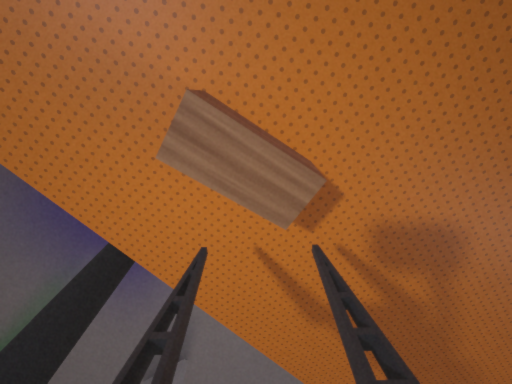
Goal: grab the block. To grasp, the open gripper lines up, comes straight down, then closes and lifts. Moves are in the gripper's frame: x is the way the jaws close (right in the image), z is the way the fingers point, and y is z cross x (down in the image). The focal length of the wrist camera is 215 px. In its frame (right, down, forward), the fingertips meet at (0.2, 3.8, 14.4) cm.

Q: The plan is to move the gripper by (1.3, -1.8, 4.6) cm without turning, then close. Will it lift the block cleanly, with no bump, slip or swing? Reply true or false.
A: false
